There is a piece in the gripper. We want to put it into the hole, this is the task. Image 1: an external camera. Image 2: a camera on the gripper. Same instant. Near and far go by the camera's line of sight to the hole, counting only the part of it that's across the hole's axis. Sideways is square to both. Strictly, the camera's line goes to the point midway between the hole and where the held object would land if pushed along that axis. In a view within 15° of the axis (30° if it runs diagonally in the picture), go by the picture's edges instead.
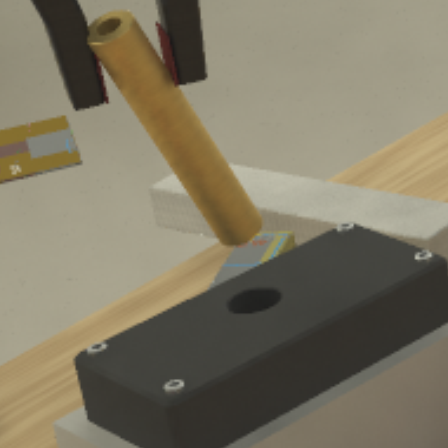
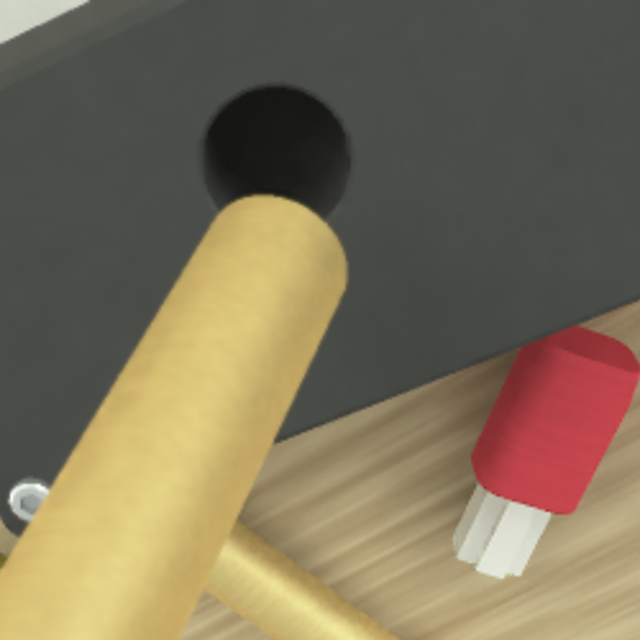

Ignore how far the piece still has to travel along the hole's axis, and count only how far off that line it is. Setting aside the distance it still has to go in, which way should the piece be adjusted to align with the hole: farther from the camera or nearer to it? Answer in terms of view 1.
Farther
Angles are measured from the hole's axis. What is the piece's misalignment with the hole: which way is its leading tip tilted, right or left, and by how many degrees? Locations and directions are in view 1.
Right, 16 degrees
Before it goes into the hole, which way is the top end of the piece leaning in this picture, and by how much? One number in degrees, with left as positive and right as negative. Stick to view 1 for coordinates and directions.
16°
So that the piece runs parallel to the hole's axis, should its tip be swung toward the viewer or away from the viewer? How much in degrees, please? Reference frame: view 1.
toward, 16 degrees
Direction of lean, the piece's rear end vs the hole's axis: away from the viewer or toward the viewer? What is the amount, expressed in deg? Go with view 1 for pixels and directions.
toward, 16 degrees
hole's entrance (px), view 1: (254, 299)
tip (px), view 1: (240, 229)
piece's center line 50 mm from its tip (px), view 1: (160, 106)
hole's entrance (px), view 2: (276, 165)
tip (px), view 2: (276, 261)
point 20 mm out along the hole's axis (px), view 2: (276, 232)
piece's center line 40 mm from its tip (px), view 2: (105, 579)
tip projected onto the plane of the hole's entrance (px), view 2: (276, 179)
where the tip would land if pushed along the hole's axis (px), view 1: (255, 301)
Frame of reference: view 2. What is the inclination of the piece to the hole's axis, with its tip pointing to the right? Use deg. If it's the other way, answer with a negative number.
+17
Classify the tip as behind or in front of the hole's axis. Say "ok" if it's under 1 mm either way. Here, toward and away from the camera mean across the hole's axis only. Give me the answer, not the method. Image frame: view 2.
behind
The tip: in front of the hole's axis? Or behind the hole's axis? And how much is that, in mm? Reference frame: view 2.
behind, 1.4 mm
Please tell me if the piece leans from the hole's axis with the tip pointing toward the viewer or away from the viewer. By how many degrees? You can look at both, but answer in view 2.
toward, 14 degrees
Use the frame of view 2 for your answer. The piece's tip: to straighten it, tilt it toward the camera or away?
Away, by 14°.
